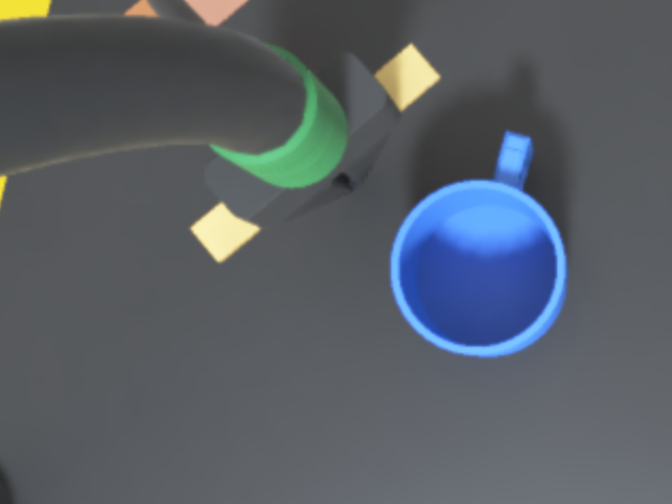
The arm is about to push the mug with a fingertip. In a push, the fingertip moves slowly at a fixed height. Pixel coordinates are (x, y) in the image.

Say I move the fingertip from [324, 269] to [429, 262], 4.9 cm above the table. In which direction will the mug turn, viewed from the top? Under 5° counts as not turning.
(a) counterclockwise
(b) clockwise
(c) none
c
